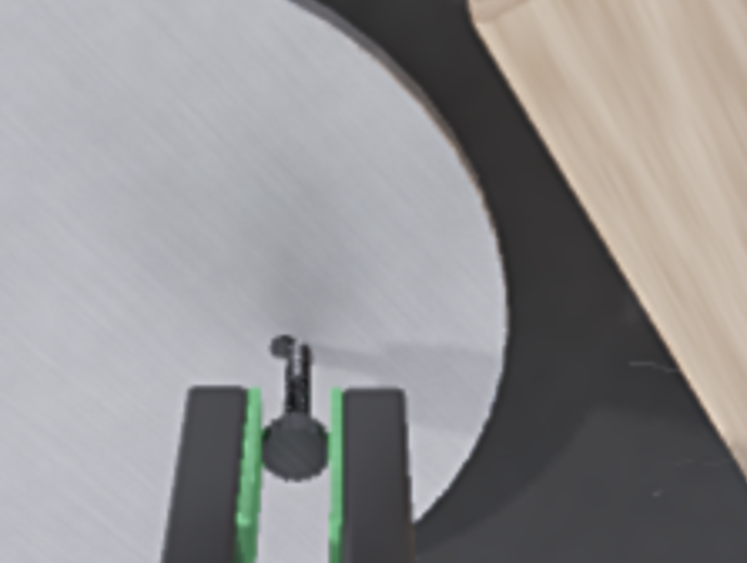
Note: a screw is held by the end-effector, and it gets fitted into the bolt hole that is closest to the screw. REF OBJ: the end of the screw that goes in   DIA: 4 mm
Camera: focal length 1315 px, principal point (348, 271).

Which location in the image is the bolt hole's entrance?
(285, 348)

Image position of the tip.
(299, 352)

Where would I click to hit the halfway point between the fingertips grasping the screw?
(296, 426)

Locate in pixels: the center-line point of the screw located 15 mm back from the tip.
(297, 414)

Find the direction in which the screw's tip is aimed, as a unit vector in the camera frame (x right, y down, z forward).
[-0.01, -0.52, 0.86]

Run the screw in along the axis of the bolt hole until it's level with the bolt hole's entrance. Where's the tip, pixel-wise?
(299, 351)

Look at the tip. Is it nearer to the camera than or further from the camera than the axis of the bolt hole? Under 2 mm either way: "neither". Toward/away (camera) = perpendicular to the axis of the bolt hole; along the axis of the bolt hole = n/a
neither

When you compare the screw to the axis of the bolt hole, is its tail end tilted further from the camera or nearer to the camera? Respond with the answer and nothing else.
nearer

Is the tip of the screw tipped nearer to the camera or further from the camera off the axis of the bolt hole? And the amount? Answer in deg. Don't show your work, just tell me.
2.4° further
